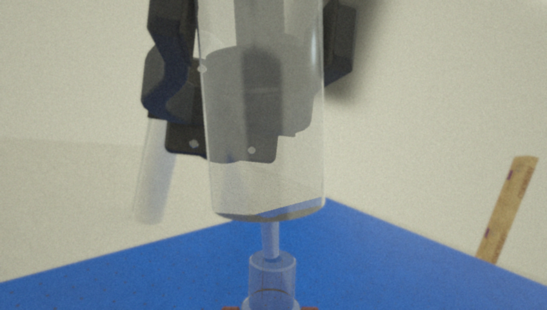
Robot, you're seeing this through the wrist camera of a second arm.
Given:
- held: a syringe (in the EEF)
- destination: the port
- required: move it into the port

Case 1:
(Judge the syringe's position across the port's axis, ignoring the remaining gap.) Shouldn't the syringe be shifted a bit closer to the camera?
No
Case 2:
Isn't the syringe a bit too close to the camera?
Yes
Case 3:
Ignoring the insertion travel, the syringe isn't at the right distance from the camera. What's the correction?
Move it farther from the camera.
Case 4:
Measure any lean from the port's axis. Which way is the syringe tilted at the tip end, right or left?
Right
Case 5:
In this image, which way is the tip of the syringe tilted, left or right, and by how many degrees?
Right, 5 degrees
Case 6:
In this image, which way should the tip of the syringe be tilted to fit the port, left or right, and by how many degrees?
Left, 5 degrees
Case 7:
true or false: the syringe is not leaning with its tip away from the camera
false
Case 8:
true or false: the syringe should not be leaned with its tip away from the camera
true
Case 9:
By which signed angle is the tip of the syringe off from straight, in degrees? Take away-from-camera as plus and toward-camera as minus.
+5°
